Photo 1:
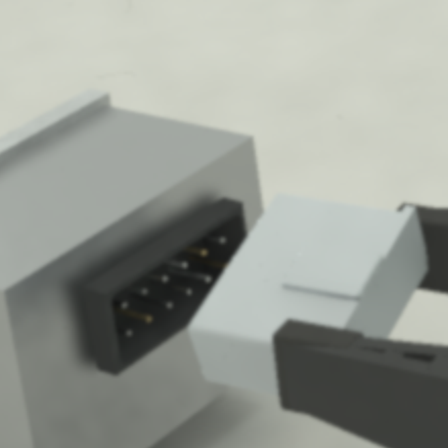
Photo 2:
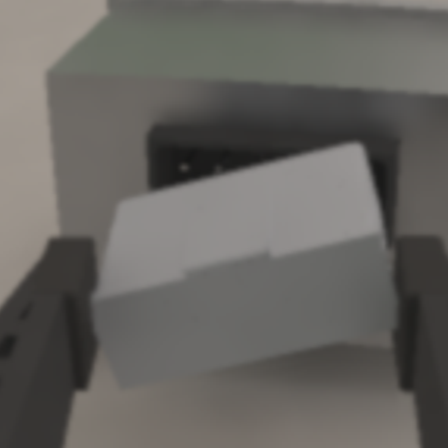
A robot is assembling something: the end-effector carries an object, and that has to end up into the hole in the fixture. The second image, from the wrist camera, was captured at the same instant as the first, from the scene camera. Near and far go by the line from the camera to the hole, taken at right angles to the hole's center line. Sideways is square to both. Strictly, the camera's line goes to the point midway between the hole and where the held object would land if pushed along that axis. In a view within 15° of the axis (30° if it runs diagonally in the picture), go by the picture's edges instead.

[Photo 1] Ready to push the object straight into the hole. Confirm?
Not yet. Tilt the object's back end 4° toward the bottom of the picture and 9° nearer to the camera, pivoting on its leading end. Turn it 15° clockwise, as seen from its back end. Move the object 3.5 mm toward the bottom of the picture and 2.6 mm further from the camera. Then slide it straight in.

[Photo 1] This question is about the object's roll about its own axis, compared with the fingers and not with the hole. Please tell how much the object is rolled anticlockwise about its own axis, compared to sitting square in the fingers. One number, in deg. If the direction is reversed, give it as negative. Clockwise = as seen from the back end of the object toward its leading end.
15

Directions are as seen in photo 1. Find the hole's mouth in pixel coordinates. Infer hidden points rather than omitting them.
(182, 287)

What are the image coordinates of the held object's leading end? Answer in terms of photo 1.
(242, 284)

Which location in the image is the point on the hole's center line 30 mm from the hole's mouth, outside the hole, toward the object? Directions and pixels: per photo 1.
(302, 320)

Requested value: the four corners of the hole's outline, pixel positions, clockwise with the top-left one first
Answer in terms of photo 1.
(110, 297), (240, 211), (250, 277), (121, 366)

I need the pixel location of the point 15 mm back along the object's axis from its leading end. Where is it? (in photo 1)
(311, 296)

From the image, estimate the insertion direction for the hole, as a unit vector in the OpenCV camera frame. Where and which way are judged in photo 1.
[-0.75, -0.12, 0.65]

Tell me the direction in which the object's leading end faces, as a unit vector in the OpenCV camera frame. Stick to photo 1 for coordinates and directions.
[-0.85, -0.09, 0.51]

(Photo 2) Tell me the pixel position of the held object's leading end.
(249, 211)

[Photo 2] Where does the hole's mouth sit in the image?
(269, 193)

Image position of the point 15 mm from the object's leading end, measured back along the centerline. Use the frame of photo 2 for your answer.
(246, 260)

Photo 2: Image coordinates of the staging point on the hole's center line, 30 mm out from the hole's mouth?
(232, 279)

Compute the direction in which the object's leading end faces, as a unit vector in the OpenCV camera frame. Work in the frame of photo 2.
[0.00, -0.53, 0.85]

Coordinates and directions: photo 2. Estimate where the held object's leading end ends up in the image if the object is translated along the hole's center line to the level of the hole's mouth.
(268, 169)

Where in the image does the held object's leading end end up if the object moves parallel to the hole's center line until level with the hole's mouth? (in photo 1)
(179, 267)

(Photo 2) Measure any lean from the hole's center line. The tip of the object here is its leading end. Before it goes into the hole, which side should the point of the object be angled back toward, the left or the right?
It should be angled back toward the right.
